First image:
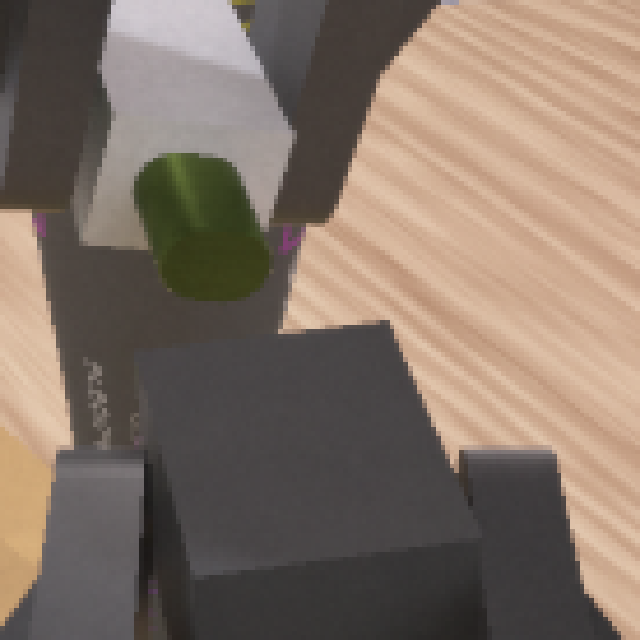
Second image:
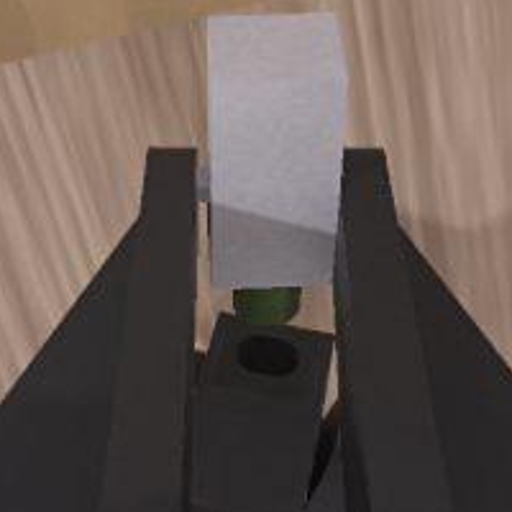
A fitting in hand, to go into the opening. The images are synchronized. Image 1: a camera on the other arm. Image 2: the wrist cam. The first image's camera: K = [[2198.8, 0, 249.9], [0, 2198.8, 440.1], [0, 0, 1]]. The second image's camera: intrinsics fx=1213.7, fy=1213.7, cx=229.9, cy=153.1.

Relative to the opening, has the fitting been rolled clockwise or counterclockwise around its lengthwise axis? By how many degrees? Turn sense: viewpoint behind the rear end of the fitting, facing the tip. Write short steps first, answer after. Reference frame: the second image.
Across its tip, its midline runs from x=232, y=307 to x=300, y=304
Matched to the opening, that would run from x=233, y=299 to x=299, y=311
So it's rolled about 16° counterclockwise
Answer: 16° counterclockwise
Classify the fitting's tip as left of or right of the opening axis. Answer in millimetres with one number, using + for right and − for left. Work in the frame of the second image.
-0.7
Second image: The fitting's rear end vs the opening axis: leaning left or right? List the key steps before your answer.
Tip at x=266, y=305
30 mm back along its center line: x=273, y=104
If it were straight, that would be at x=288, y=94
The difference has a component of 13.6 px left
At about 10.63 px/mm, that's 13.6 / 10.63 = 1.3 mm
Its rear end leans asin(1.3 / 30) = 2° that way, so its tip points right
Answer: Left
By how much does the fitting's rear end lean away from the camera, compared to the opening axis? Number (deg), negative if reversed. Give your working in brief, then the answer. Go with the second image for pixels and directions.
Tip at x=266, y=305
30 mm back along its center line: x=273, y=104
If it were straight, that would be at x=288, y=94
The difference has a component of 10.5 px towards the camera
At about 6.65 px/mm, that's 10.5 / 6.65 = 1.6 mm
Its rear end leans asin(1.6 / 30) = 3° that way, so its tip points away from the camera
Answer: -3
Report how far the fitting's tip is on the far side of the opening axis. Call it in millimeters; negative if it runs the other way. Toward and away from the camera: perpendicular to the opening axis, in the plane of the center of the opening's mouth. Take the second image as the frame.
-3.4
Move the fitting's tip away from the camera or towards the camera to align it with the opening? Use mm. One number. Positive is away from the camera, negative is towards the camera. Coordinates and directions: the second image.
+3.4
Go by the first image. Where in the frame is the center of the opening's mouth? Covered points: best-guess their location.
x=259, y=424
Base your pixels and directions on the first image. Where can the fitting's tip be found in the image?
x=216, y=267
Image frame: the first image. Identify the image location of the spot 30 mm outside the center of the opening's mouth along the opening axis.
x=180, y=184
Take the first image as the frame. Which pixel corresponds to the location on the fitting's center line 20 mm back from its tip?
x=158, y=109
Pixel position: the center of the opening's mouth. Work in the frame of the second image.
x=267, y=355
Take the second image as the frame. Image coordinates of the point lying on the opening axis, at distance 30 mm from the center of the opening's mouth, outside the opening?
x=287, y=170
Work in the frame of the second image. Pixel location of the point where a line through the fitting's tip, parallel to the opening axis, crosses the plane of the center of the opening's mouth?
x=259, y=377
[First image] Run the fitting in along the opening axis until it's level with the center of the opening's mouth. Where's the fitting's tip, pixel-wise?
x=253, y=377
